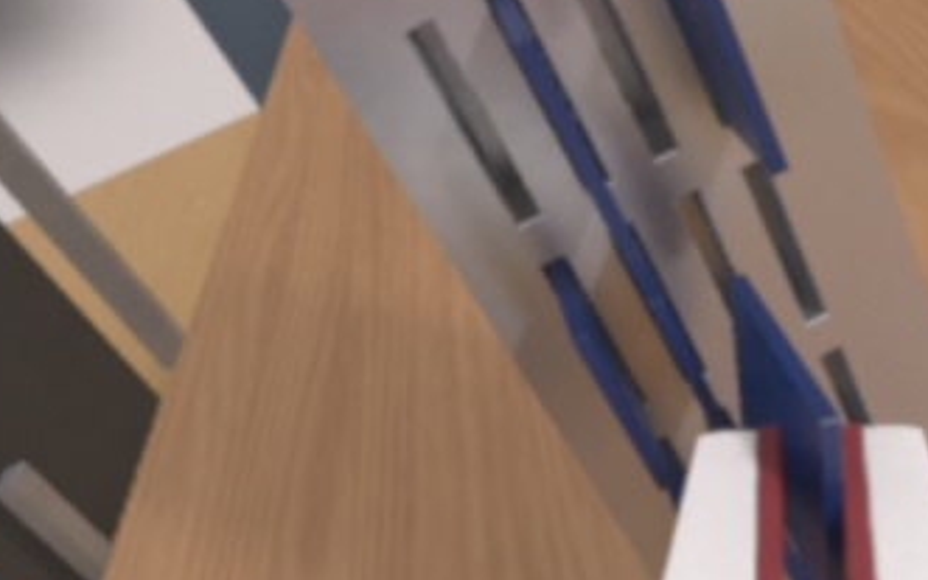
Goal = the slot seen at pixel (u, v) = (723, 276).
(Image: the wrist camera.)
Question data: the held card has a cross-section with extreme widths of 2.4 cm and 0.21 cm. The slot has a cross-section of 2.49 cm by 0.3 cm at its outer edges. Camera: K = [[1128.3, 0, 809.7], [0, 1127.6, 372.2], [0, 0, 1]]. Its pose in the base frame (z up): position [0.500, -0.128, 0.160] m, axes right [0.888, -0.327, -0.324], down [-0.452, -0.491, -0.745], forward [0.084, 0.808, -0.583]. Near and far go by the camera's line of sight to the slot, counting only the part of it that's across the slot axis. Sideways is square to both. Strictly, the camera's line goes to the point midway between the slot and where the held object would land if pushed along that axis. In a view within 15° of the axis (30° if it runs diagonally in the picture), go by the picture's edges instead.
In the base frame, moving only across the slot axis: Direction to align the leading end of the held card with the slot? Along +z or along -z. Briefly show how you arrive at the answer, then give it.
Move right ≈ 3.5 mm, along [1.00, 0.00, 0.09]
Move farther from the camera ≈ -2.9 mm, along [0.09, 0.00, -1.00]
z: 3.5 × 0.09 + -2.9 × -1.0 = 3.2 mm
Answer: +z
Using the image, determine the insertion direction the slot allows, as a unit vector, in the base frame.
[0.00, 1.00, 0.00]
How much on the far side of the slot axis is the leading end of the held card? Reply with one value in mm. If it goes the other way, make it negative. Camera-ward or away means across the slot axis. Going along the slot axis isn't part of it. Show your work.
Leading end at (743, 363), slot at (723, 276)
Gap along the axis ≈ 15.3 mm
Pushed straight in, it lands at (710, 306)
Its miss has a component of 19.1 px farther from the camera
Scale that way ≈ 6.66 px/mm
Offset = 19.1 / 6.66 = 2.9 mm
Answer: 2.9
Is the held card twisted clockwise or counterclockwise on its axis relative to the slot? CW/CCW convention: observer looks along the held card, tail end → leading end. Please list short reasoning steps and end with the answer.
Across its leading end, its midline runs from (734, 365) to (751, 361)
Matched to the slot, that would run from (735, 367) to (751, 359)
So it's rolled about 17° clockwise
Answer: clockwise
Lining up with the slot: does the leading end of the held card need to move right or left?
right
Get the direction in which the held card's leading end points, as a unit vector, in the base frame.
[0.00, 1.00, 0.00]
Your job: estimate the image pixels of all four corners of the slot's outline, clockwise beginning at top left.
(675, 202), (697, 191), (767, 344), (747, 354)
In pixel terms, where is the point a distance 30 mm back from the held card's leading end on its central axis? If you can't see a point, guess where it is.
(827, 510)
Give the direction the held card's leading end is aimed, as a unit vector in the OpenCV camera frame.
[-0.33, -0.49, 0.81]
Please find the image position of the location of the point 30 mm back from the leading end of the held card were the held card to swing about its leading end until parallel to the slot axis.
(827, 510)
